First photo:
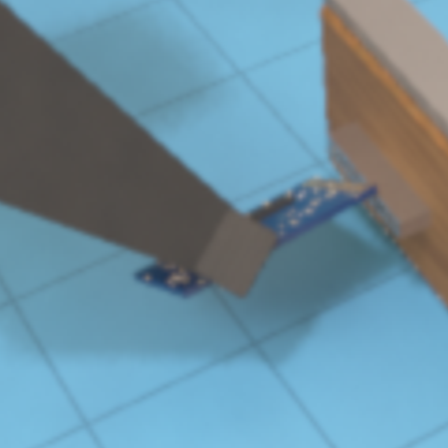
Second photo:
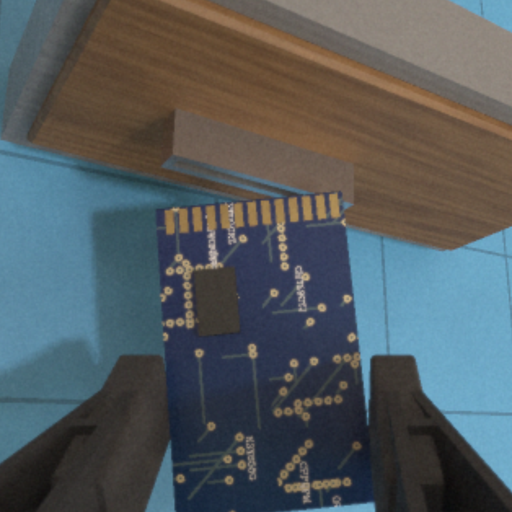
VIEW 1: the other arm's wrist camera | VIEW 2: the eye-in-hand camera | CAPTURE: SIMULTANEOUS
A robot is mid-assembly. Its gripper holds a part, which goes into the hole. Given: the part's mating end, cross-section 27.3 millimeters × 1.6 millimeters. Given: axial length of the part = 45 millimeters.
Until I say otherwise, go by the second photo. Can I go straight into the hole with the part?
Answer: No. Tilt the part's back end 6.4° left and 3.8° towards the camera, pivoting on its tip. Roll it 33.9° clockwise, as seen from its back end. Shift the part 0.002 m right and 0.001 m away from the camera. Then push it straight in.
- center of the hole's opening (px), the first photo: (362, 184)
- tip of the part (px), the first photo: (344, 183)
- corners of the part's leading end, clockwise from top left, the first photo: (312, 176), (376, 184), (379, 191), (315, 183)
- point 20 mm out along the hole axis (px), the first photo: (274, 221)
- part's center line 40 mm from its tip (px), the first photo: (177, 275)
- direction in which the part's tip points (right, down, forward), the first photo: [0.79, -0.44, 0.43]
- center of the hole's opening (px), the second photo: (262, 186)
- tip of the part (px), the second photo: (249, 201)
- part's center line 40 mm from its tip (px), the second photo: (273, 478)
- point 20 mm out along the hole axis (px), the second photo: (259, 316)
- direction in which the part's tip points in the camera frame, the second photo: [-0.10, -0.98, 0.17]
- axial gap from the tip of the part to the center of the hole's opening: 0.003 m
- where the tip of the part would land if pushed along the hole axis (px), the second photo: (249, 183)
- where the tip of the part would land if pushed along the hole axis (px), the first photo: (357, 178)
